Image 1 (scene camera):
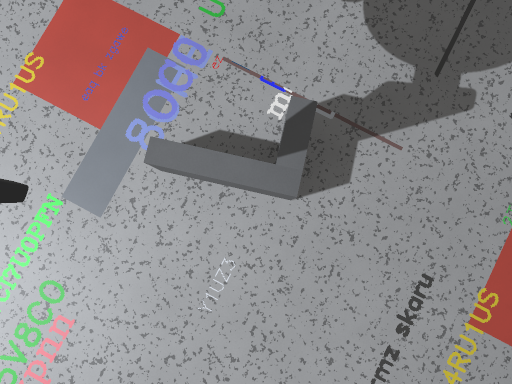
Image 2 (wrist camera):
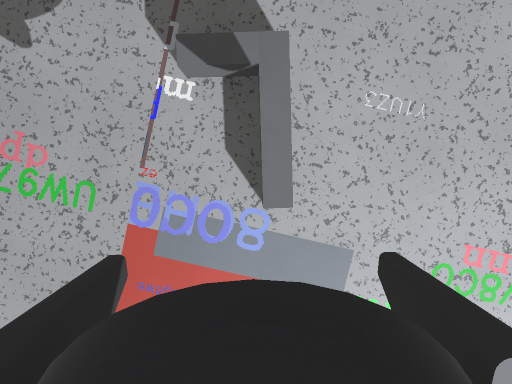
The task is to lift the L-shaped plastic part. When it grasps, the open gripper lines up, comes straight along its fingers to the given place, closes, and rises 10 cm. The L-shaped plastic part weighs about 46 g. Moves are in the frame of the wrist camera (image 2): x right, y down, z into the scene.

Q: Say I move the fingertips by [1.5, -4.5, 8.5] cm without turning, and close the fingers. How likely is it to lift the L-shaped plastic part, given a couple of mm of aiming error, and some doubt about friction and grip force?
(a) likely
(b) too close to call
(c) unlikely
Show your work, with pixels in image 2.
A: Open fingertips: [205, 153] and [359, 152]
Their height above the table: 0.6 cm
Way in: clear.
The fingers overlap it by 2.5 cm from their tips.
Width at the pads: 1.5 cm
Once gripped, the pads press on it head-on.
Weight: about 46 g
Center of mass: [257, 102]
The pads can hold that.
Answer: a
